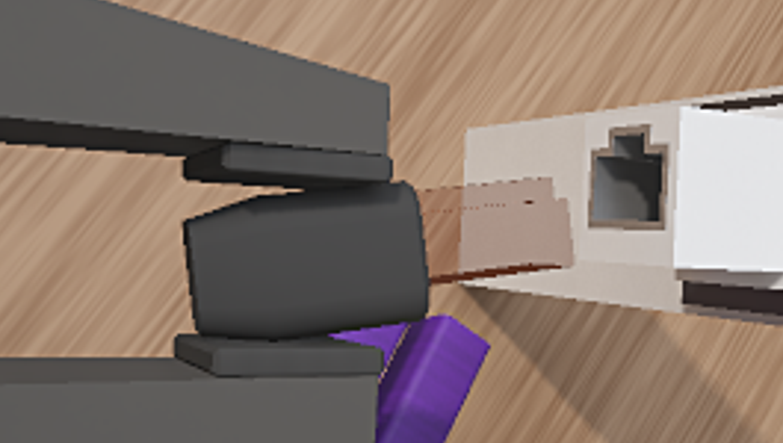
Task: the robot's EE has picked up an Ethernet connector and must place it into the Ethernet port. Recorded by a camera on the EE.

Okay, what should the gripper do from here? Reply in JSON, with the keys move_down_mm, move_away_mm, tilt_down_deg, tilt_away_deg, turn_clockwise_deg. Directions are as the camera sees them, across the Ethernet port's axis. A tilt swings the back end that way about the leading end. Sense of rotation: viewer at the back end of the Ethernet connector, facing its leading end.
{"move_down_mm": -5.2, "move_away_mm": 3.6, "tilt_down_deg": -10, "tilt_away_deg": -10, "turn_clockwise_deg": 2}
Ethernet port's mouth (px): (626,187)
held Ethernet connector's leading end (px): (549,231)
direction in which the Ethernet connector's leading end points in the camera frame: [0.94, -0.11, 0.32]
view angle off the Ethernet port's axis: 54°
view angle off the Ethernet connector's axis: 68°
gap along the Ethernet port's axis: 11.8 mm
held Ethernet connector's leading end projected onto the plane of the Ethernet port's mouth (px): (643,237)
